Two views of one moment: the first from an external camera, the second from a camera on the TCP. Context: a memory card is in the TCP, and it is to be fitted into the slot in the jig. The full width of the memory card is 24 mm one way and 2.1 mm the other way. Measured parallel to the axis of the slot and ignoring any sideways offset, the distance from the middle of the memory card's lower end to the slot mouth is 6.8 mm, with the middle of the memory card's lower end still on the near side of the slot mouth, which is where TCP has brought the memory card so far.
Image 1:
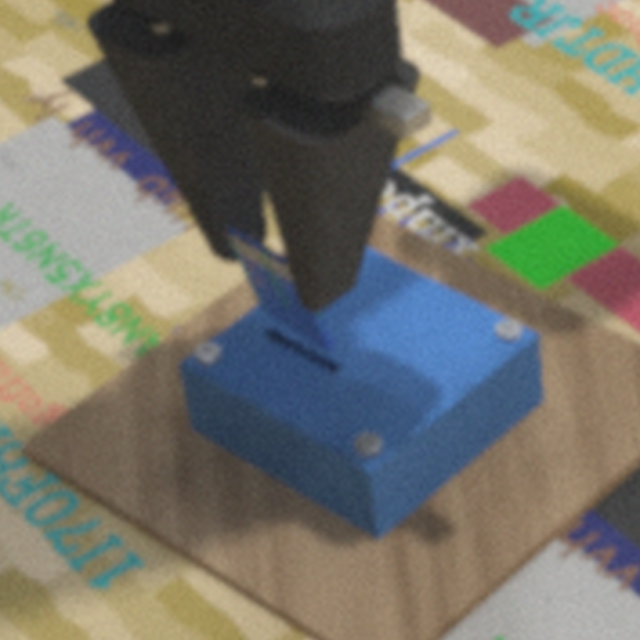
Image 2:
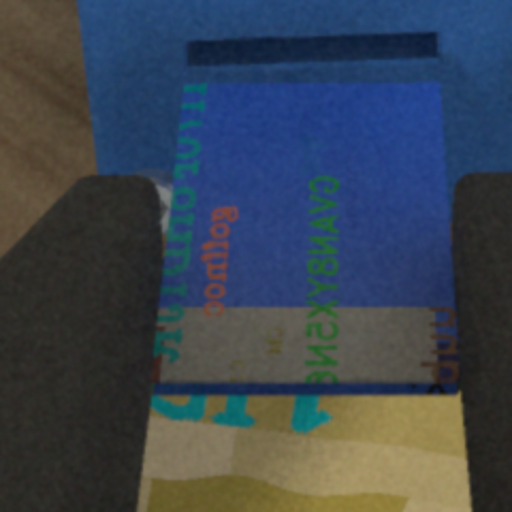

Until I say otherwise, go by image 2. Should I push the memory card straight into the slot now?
Not yet. Swing the memory card's rear end 14° nearer to the camera, pivoting on its leading end. Then slide it straight in.
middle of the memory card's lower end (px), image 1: (299, 329)
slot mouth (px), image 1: (302, 349)
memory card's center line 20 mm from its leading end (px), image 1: (275, 279)
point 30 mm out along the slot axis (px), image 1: (288, 257)
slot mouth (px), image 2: (312, 51)
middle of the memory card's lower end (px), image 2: (312, 89)
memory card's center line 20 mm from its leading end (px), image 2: (308, 263)
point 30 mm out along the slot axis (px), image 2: (308, 245)
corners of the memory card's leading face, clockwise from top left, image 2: (184, 81), (439, 81), (439, 96), (185, 97)
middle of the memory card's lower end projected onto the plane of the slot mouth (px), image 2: (313, 51)
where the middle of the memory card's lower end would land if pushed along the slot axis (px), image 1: (302, 349)
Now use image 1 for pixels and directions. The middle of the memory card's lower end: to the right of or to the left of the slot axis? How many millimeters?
0.0 mm
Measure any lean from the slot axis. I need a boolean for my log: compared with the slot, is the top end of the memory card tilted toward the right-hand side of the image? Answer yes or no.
no
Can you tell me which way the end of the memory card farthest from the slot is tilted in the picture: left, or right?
Left
